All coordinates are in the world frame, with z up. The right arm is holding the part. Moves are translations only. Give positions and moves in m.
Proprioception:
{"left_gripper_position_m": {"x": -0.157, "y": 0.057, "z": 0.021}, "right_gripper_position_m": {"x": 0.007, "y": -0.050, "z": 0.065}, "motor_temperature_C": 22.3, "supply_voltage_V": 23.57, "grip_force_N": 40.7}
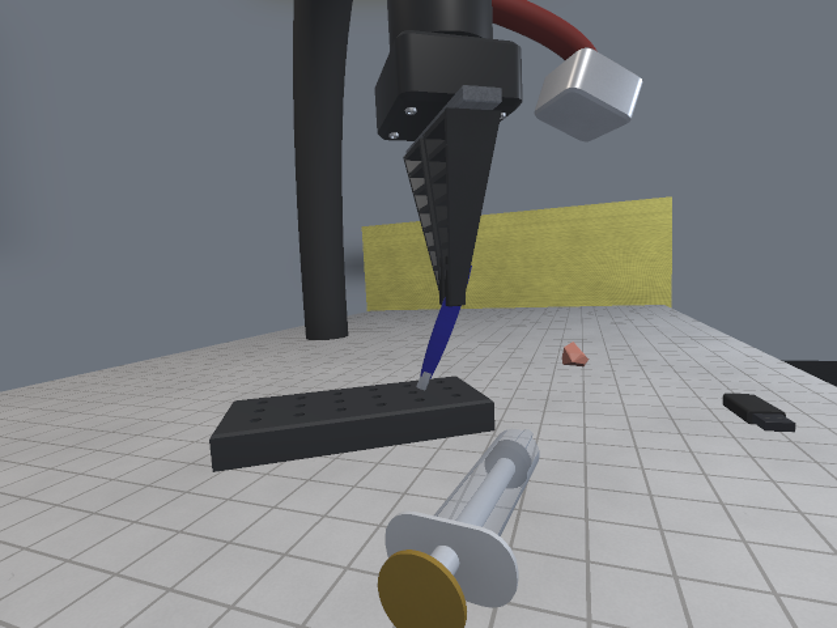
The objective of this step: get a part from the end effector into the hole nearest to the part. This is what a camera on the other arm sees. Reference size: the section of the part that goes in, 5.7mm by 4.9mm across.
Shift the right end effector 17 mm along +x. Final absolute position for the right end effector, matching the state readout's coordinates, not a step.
{"x": 0.024, "y": -0.050, "z": 0.065}
